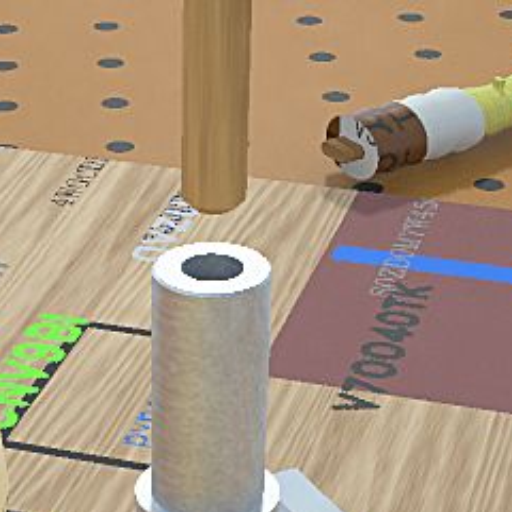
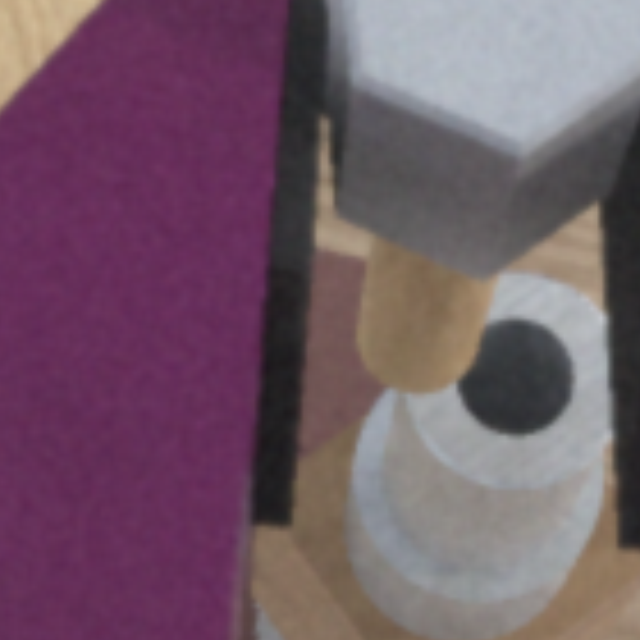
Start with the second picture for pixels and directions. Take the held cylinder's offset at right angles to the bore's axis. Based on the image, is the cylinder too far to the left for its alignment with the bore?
Yes
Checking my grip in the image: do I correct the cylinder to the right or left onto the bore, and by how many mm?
Right, 7 mm
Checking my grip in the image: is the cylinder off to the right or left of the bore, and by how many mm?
Left, 7 mm
